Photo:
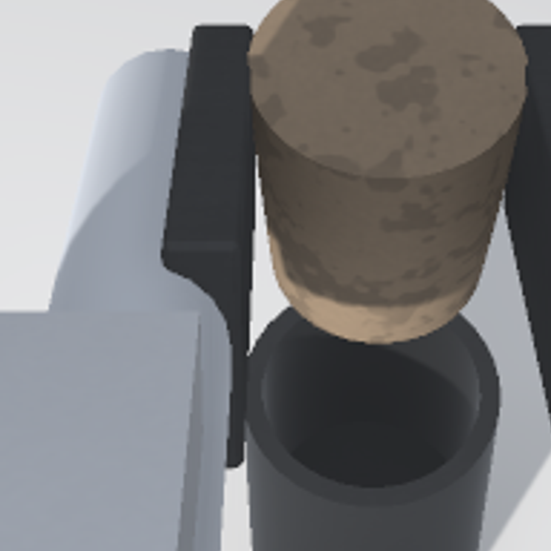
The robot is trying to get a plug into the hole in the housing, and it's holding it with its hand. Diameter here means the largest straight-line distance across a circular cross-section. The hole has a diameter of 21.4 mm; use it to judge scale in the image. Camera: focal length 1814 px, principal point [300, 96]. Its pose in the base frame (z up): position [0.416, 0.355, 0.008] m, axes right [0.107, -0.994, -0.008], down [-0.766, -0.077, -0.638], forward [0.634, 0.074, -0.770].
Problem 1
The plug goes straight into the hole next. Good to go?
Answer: Yes. It's lined up and straight, so push it straight in.
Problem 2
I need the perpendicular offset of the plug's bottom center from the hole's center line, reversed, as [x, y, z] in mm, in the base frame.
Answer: [-0.3, 0.0, 0.0]
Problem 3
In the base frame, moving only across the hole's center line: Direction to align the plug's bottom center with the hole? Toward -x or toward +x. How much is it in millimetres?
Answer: -x, 0.3 mm
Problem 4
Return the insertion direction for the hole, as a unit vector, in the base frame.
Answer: [0.00, 0.00, -1.00]
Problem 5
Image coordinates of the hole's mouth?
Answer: [371, 389]
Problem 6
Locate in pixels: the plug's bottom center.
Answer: [377, 252]
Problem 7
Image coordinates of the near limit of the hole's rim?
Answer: [367, 487]
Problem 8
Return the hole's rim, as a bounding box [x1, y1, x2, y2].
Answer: [262, 298, 479, 487]
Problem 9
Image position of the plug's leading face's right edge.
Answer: [483, 257]
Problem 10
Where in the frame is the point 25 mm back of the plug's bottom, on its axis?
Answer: [387, 69]
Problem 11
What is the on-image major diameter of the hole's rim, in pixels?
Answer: 217 px
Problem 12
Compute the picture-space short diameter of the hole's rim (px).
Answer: 188 px
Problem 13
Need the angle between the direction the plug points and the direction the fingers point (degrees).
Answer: 64°
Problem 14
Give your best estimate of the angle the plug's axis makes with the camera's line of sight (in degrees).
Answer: 35°
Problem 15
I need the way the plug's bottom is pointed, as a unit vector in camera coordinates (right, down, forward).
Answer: [0.00, 0.64, 0.77]
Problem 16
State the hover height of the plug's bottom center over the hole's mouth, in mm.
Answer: 23.1 mm
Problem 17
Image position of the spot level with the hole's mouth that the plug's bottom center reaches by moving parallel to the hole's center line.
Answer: [371, 386]
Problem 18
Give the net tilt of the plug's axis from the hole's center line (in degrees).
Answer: 0°
